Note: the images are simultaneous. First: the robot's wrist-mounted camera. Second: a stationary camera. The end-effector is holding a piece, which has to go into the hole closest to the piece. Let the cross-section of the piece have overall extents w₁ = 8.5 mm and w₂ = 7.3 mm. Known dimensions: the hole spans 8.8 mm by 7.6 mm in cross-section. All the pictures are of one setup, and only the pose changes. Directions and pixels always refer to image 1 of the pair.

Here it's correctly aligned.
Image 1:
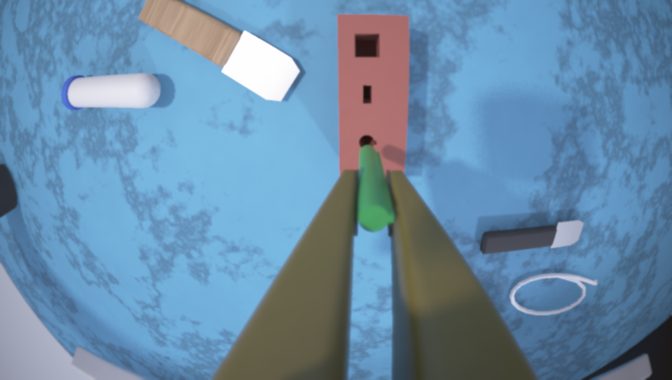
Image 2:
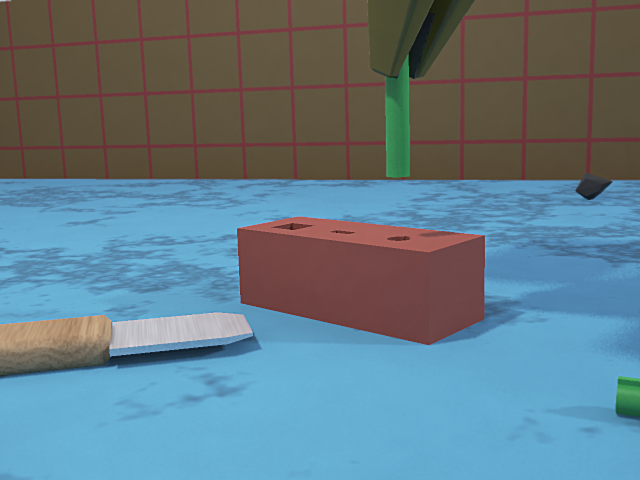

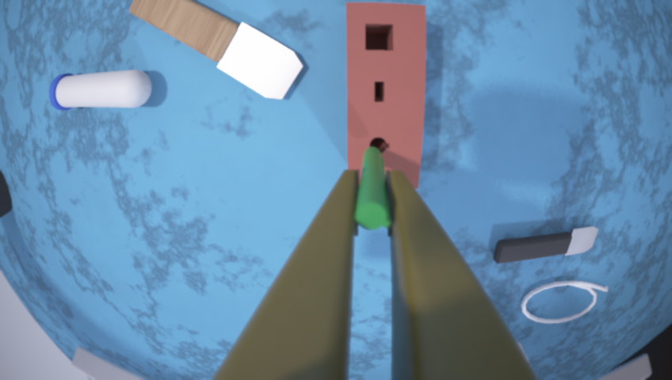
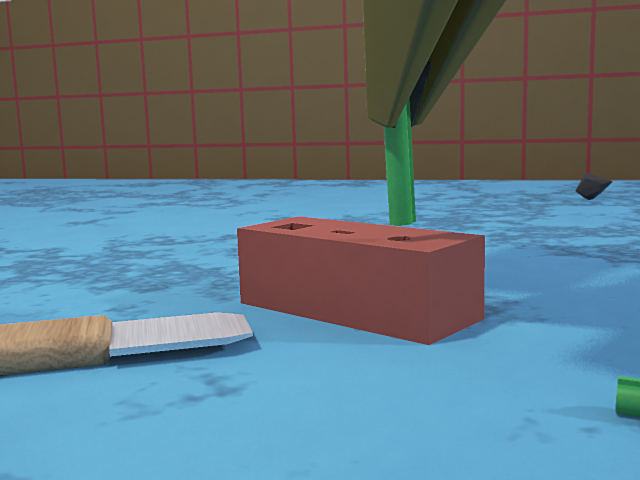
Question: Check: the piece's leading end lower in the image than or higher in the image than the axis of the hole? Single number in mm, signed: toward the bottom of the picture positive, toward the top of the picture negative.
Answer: 3.0

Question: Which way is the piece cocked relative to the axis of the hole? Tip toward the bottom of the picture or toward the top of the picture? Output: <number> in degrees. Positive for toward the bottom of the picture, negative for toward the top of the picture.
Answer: 1

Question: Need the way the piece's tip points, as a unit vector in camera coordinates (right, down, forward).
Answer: [0.12, -0.37, 0.92]

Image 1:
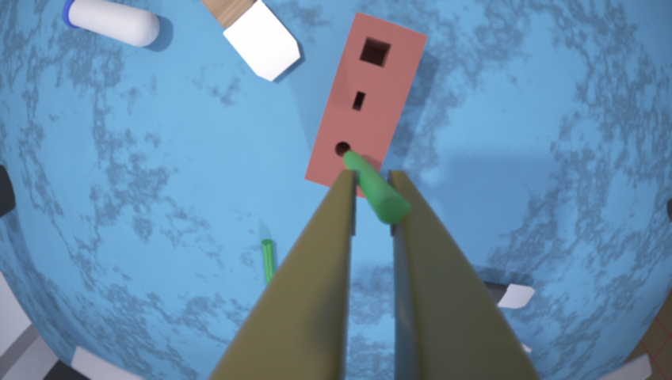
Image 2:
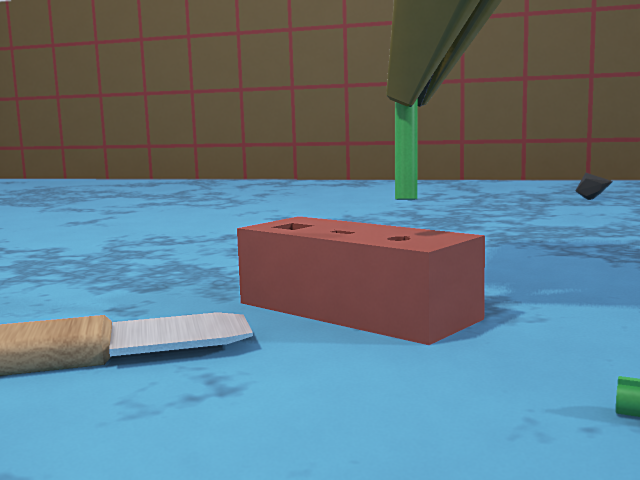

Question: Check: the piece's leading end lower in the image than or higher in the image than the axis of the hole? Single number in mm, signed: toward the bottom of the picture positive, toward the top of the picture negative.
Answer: 1.3

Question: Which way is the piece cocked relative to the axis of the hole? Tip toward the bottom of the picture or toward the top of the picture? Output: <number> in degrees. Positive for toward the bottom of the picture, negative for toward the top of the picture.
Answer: 3

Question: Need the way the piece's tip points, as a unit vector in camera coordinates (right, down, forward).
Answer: [-0.11, -0.31, 0.94]

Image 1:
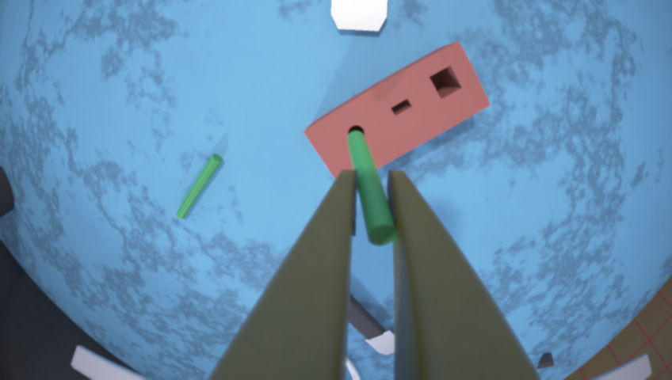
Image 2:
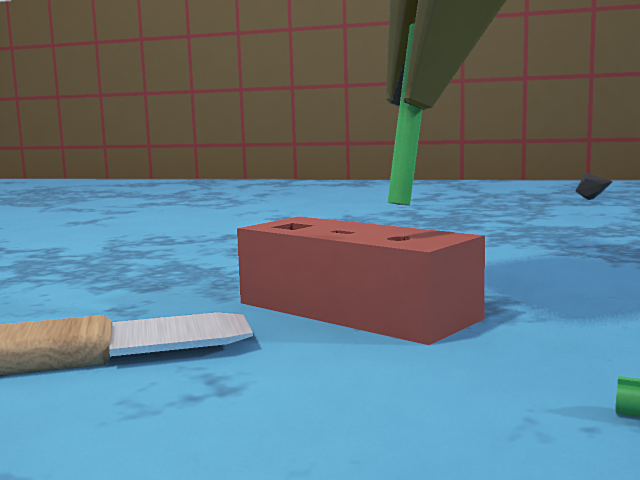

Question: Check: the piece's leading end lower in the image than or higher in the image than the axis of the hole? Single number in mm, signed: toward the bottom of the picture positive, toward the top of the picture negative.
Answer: 0.1

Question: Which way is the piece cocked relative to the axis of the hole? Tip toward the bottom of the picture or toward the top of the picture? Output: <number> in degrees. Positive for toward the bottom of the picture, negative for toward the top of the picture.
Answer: -12

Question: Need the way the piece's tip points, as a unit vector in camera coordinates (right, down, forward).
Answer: [-0.06, -0.57, 0.82]

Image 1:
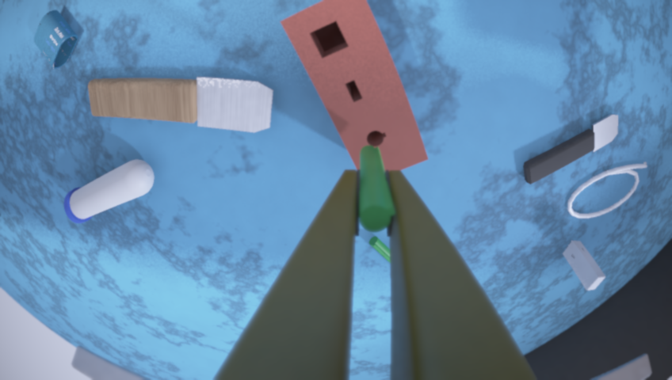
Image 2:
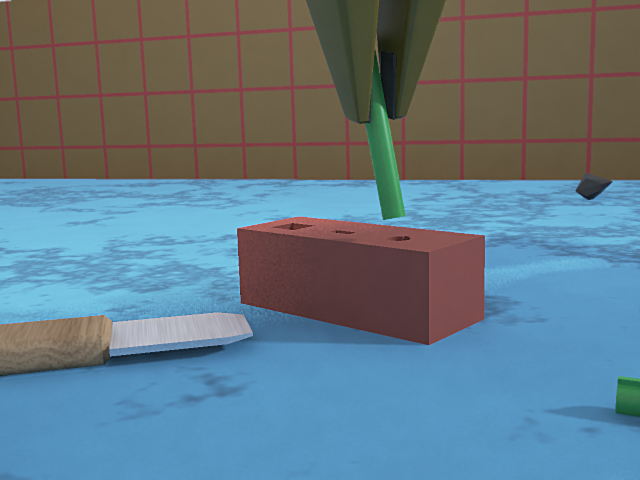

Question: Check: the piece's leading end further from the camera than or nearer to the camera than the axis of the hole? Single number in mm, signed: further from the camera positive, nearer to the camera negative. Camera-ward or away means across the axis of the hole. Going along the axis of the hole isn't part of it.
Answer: 2.4

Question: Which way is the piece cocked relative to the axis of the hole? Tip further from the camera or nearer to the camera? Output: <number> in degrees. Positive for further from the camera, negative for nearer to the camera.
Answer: 12

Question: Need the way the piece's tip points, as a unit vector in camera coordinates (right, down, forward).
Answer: [0.08, -0.39, 0.92]
